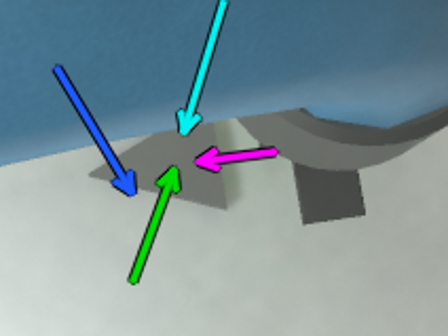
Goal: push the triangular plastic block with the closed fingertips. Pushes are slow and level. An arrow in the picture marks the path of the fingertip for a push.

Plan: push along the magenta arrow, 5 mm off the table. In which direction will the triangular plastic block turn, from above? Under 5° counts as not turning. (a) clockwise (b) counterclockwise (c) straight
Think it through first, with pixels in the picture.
The push goes from (274, 152) to (199, 161).
In the picture, it goes mostly left.
The center of mass is at (175, 162).
The push's line passes through the center of mass.
Pushing left, through the center of mass, slides it with almost no turn.
Answer: c
